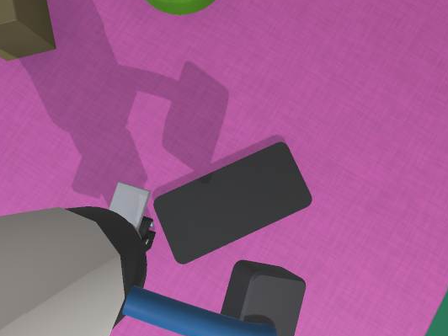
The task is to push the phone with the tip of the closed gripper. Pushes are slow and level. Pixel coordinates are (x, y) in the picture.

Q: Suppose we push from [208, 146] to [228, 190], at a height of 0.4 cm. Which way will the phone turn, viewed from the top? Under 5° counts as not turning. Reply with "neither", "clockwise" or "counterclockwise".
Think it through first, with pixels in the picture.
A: In the picture, it goes mostly down.
The center of mass is at [233, 201].
The push's line passes through the center of mass.
Pushing down, through the center of mass, slides it with almost no turn.
Answer: neither
